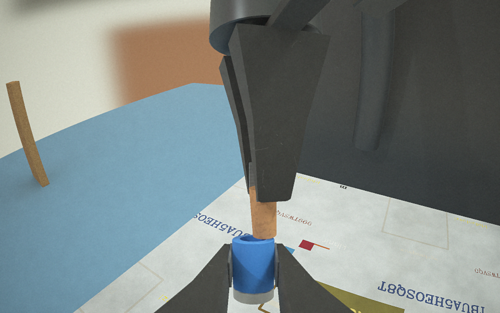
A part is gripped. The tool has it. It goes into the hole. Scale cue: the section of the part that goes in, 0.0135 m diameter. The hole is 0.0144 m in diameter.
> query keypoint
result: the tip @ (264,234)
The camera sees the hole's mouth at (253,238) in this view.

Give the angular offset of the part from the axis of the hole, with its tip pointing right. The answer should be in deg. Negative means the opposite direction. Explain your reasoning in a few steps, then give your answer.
Tip at (264,234)
10 mm back along its center line: (264,217)
If it were straight, that would be at (264,216)
The difference has a component of 0.7 px left
At about 1.89 px/mm, that's 0.7 / 1.89 = 0.4 mm
Its back end leans asin(0.4 / 10) = 2° that way, so its tip points right
Answer: 2
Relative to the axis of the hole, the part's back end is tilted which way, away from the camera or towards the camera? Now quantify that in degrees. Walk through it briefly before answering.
If it were straight, the part would be seen about 78° from end-on
It's seen about 69° from end-on
Its back end leans 78 - 69 = 9° towards the camera, so its tip points away from the camera
Answer: Towards, 9 degrees
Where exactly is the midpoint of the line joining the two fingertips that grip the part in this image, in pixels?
(268,198)
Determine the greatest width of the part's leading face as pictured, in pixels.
24 px
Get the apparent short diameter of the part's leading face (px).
8 px
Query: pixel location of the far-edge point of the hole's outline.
(253,235)
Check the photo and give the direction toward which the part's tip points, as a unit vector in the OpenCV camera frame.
[0.05, 1.00, 0.07]
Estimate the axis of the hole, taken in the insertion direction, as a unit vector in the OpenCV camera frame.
[0.01, 1.00, -0.09]
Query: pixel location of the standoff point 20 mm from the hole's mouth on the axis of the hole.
(253,201)
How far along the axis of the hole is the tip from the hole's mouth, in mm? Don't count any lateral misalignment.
1.5 mm
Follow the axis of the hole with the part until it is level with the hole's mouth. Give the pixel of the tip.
(264,237)
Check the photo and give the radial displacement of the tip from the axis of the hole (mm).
6.4 mm
